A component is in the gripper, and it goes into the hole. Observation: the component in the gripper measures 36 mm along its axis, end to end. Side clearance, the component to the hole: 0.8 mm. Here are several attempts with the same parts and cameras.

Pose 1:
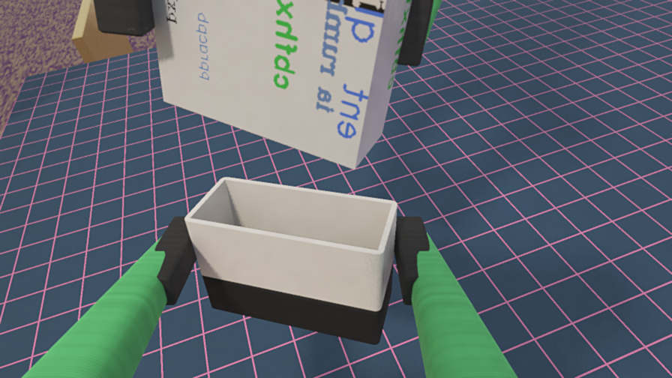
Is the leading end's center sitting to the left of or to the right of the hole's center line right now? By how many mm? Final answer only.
Left, 1.9 mm

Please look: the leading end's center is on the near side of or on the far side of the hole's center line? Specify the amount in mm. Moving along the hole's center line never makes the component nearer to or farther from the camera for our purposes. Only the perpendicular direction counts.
Far side, 2.7 mm

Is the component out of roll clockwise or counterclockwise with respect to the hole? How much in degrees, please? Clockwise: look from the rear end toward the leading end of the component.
Clockwise, 8°

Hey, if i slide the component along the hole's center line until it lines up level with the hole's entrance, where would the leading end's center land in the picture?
[284, 205]

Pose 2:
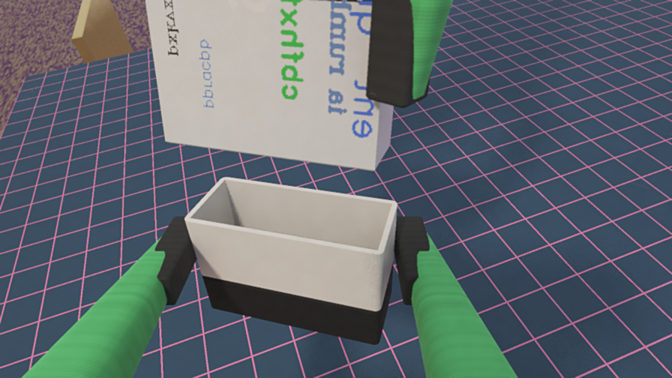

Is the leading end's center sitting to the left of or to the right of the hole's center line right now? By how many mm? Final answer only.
Left, 1.1 mm

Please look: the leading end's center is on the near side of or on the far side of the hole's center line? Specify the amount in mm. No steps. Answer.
Near side, 2.3 mm

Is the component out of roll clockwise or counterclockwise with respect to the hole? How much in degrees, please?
0°

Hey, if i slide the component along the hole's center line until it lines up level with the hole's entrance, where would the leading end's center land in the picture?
[288, 216]

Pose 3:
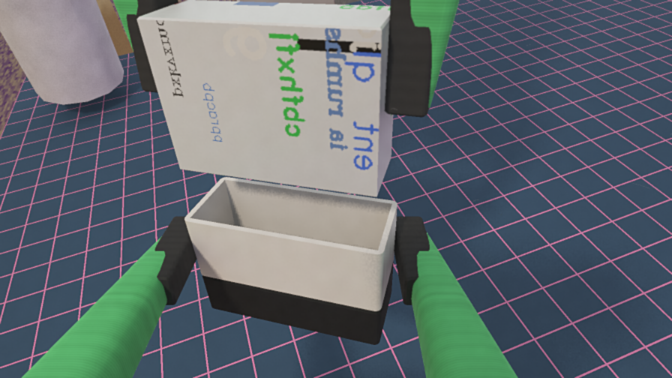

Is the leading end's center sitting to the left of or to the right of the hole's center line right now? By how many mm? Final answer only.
0.0 mm

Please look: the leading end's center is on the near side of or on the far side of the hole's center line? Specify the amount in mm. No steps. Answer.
0.0 mm

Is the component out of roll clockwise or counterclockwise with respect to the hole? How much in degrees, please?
0°

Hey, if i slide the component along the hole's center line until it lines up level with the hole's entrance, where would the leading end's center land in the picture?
[292, 210]

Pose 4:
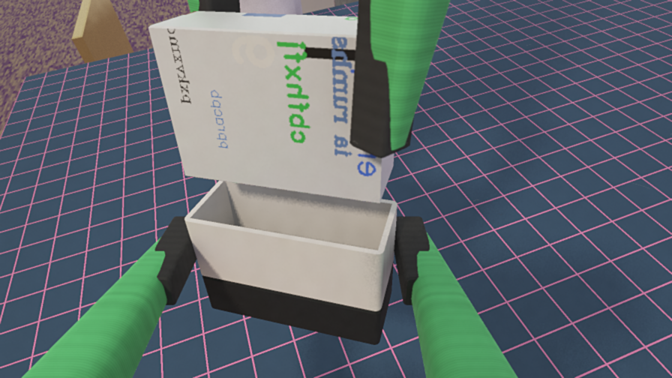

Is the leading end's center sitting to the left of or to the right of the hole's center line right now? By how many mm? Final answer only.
Right, 0.7 mm

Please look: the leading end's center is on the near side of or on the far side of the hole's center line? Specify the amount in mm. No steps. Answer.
Far side, 0.1 mm

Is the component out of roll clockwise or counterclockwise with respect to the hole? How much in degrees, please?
0°

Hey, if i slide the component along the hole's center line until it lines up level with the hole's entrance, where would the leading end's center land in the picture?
[294, 210]

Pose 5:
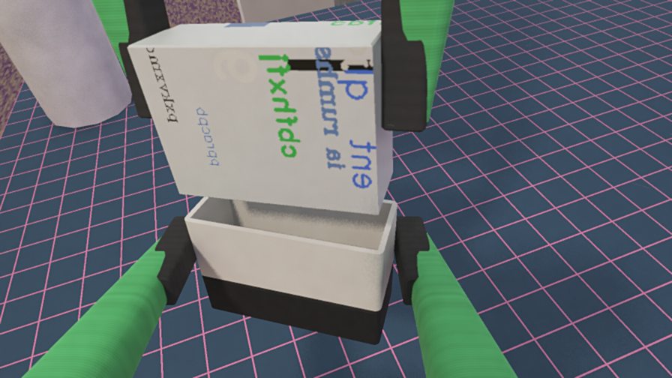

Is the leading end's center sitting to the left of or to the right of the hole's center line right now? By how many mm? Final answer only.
Left, 0.6 mm

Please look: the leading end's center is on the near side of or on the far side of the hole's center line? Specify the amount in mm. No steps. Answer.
Near side, 4.4 mm

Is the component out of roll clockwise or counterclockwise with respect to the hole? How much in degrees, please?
0°

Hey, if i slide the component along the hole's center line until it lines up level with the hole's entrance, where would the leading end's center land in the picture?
[291, 221]

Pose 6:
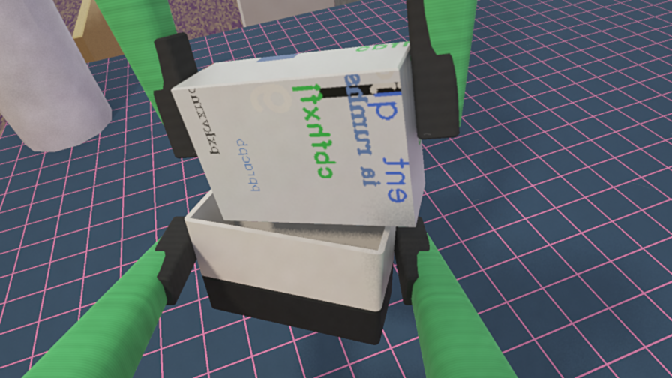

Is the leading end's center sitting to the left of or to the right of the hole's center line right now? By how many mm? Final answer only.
Right, 8.3 mm

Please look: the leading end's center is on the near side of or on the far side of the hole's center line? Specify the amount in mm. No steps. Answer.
Near side, 4.5 mm

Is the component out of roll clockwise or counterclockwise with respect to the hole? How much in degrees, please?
0°

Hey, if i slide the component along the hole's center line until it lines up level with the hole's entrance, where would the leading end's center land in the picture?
[324, 218]

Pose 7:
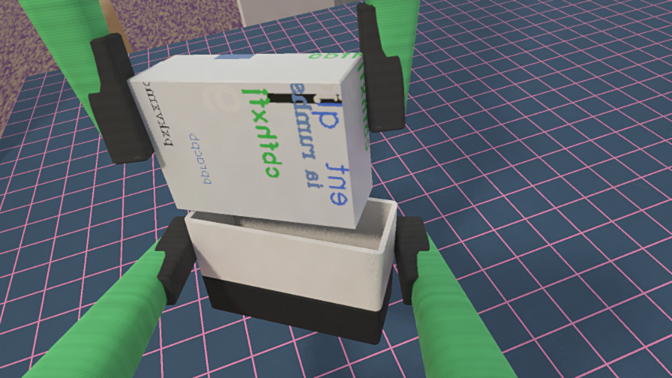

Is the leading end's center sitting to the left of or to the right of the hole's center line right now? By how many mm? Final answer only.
Left, 4.2 mm

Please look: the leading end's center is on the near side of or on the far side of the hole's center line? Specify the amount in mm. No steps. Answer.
Far side, 1.5 mm

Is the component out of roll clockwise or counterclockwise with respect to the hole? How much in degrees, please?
Clockwise, 1°

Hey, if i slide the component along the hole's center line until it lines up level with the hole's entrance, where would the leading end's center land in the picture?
[276, 209]

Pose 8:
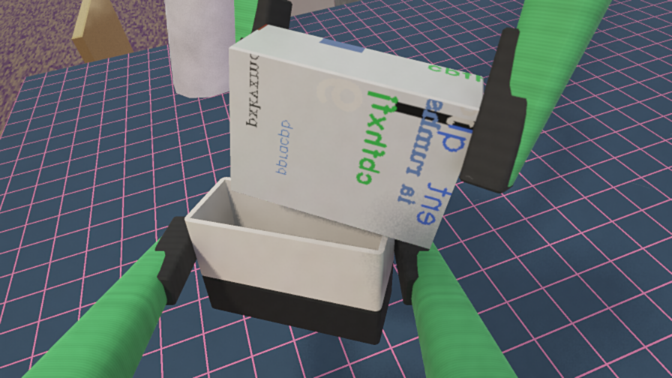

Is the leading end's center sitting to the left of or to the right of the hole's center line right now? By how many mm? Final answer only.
Right, 11.9 mm

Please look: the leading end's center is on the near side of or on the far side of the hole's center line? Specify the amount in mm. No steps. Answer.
Near side, 4.8 mm

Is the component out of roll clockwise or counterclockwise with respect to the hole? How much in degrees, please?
Counterclockwise, 1°

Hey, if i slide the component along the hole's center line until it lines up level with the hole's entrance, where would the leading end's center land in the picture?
[337, 218]
